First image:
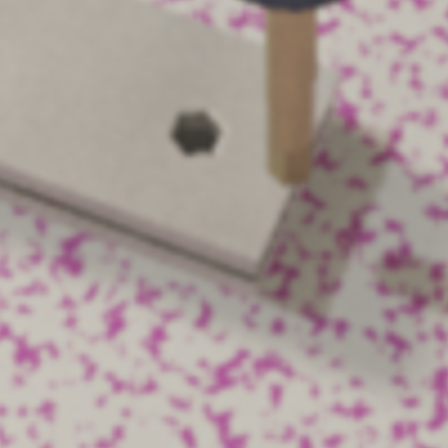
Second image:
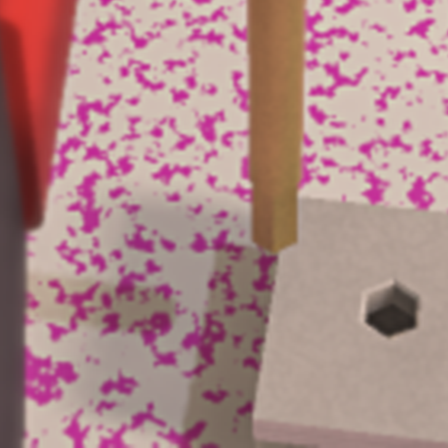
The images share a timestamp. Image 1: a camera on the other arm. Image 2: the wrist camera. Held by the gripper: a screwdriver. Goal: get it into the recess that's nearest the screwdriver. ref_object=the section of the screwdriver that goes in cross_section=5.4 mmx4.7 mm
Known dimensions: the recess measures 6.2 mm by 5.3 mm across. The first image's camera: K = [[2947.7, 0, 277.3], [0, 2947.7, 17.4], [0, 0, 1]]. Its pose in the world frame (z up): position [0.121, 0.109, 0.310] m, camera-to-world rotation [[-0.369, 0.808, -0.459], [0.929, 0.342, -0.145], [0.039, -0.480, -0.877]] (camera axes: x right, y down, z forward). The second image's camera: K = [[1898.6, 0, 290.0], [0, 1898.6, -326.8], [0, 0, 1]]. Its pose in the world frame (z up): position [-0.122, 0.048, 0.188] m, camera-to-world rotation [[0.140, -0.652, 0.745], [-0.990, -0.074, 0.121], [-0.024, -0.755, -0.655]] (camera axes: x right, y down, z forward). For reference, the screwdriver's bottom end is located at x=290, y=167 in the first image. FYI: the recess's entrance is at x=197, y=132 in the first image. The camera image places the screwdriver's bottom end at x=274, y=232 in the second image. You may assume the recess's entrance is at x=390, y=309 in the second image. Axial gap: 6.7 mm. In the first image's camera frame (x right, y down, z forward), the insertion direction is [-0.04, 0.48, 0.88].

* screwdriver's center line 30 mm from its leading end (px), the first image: x=291, y=44
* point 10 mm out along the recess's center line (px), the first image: x=198, y=92
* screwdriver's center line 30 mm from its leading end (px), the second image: x=276, y=42
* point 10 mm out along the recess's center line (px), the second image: x=391, y=255
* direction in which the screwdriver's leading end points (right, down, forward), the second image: [-0.01, 0.77, 0.63]
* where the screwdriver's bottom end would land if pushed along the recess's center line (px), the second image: x=276, y=268
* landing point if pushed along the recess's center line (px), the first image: x=287, y=193
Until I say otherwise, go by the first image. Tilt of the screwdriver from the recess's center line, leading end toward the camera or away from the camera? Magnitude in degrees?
away, 1°
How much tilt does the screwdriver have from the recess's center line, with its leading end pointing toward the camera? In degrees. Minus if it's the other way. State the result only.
-1
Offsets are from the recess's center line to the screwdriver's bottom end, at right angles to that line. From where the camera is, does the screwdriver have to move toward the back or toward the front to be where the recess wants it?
back
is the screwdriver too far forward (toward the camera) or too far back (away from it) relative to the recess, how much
too far forward, 6.9 mm
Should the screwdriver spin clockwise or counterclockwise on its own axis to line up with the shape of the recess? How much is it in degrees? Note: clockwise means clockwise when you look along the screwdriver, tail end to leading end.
clockwise, 7°
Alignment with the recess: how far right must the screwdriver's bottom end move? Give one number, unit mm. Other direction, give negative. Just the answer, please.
-10.6
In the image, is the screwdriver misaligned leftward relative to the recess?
No
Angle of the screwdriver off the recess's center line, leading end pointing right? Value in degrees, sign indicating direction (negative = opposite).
2
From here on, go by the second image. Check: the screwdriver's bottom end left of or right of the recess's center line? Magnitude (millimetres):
left, 11.7 mm
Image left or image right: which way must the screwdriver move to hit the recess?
Image right
